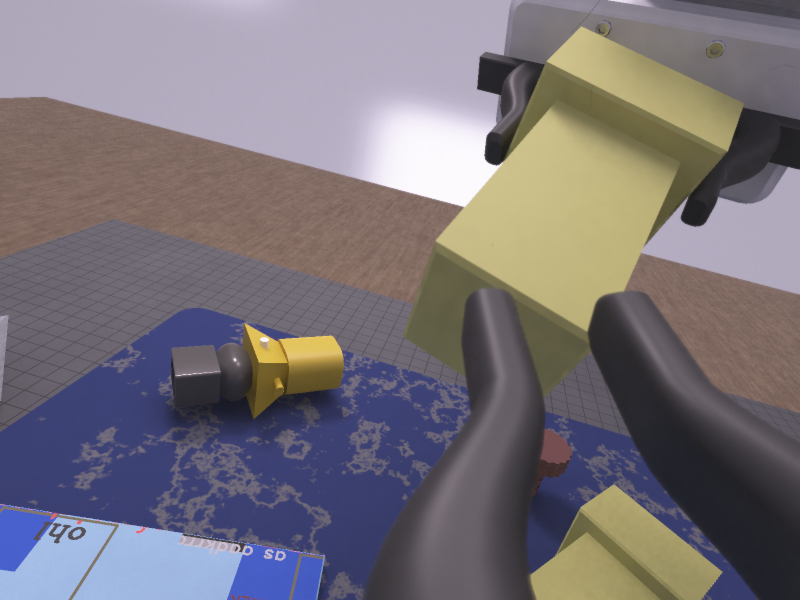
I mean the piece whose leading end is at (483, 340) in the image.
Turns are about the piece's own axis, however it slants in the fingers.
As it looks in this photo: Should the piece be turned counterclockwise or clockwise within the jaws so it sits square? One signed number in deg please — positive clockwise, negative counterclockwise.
-13.4
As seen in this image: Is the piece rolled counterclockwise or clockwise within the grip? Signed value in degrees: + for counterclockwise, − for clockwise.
-13.4
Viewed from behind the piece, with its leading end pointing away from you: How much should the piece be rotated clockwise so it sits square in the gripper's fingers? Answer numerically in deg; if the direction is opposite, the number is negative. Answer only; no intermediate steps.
13.4
